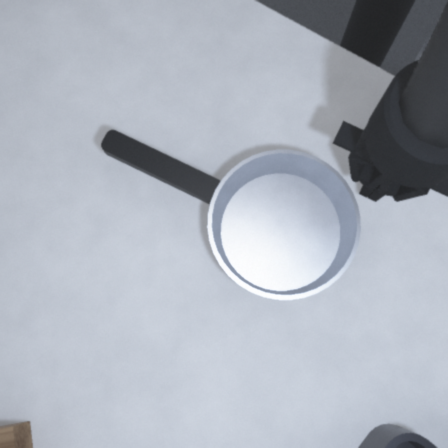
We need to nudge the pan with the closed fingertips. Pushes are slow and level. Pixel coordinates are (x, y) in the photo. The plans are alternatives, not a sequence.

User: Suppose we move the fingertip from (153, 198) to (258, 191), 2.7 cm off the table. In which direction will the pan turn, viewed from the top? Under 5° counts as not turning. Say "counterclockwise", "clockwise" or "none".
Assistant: clockwise

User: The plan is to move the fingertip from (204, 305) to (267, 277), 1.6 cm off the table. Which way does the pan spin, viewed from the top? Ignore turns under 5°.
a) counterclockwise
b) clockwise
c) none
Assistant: a

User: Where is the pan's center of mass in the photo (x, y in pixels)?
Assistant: (272, 224)
